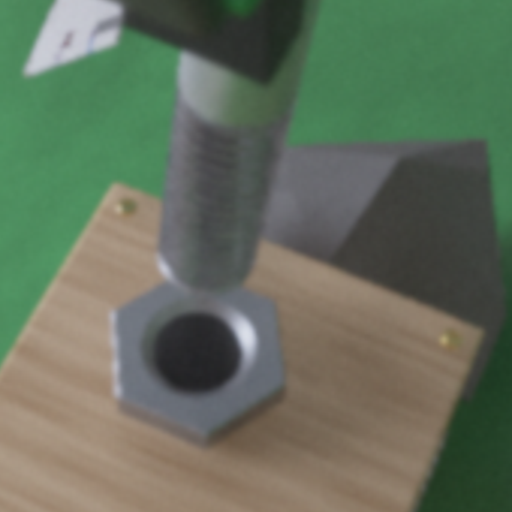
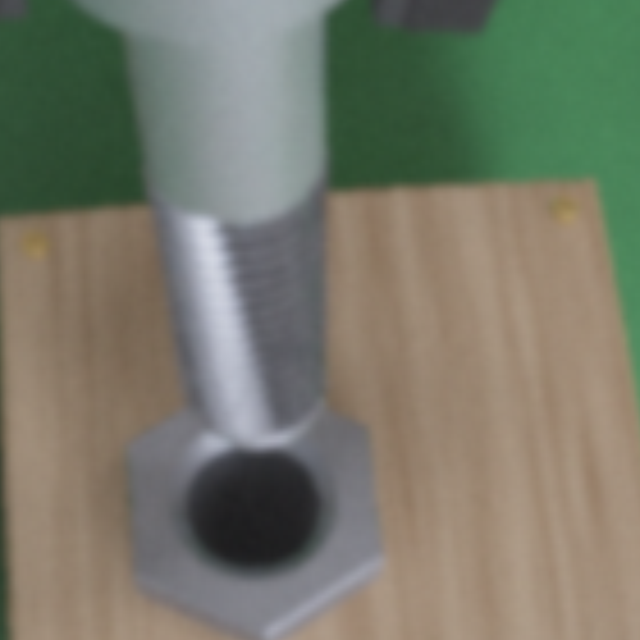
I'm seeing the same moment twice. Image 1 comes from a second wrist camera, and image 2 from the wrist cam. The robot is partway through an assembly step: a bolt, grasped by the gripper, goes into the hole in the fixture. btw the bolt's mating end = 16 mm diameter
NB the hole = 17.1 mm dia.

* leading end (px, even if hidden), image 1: [206, 256]
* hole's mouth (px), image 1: [197, 346]
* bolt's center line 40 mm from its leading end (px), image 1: [236, 93]
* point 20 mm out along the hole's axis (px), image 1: [199, 291]
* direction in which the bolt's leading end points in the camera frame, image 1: [-0.09, 0.42, 0.90]
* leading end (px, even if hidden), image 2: [254, 385]
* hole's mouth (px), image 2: [253, 499]
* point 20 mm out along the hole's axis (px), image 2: [254, 435]
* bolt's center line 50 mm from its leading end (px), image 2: [229, 96]
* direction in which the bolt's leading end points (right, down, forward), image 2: [0.14, 0.34, 0.93]
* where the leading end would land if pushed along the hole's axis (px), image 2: [253, 492]
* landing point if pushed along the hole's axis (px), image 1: [202, 348]

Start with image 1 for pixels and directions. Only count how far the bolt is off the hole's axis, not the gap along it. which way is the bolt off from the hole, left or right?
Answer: right

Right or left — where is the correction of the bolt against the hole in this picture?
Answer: Left

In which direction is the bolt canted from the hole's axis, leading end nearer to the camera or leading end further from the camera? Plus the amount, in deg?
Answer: 0°
